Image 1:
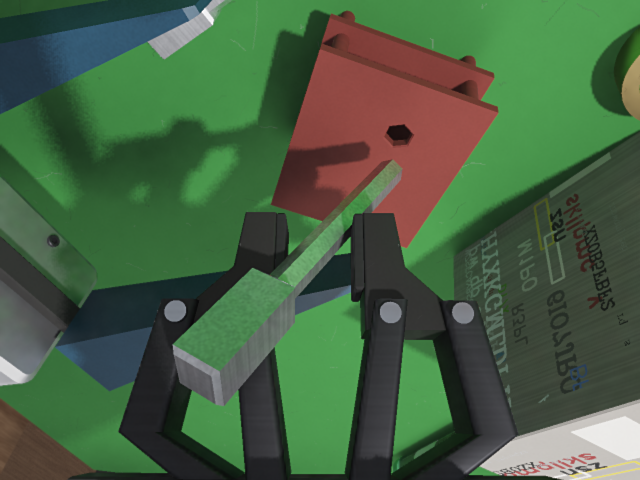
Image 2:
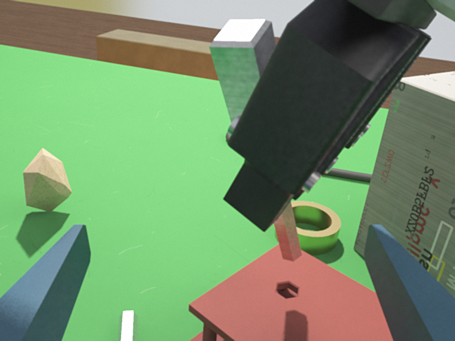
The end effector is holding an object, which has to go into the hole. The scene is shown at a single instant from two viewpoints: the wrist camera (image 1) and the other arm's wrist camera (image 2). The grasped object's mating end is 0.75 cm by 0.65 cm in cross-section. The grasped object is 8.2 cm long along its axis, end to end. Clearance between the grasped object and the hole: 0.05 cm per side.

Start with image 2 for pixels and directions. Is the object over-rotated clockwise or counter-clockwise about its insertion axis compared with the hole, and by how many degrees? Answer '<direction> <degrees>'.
counter-clockwise 17
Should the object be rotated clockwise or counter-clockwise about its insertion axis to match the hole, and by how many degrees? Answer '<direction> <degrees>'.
clockwise 17
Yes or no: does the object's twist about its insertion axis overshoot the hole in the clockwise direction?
No
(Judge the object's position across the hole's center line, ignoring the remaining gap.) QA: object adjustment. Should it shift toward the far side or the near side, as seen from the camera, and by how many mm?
Far side, 1 mm
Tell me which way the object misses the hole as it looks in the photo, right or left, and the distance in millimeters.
Left, 1 millimeter
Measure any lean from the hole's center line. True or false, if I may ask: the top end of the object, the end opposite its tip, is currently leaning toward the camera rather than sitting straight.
True
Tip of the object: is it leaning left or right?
Right.
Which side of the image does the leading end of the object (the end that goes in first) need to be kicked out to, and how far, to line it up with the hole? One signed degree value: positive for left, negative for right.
13°
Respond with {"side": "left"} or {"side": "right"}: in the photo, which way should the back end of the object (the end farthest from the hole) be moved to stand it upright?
{"side": "right"}
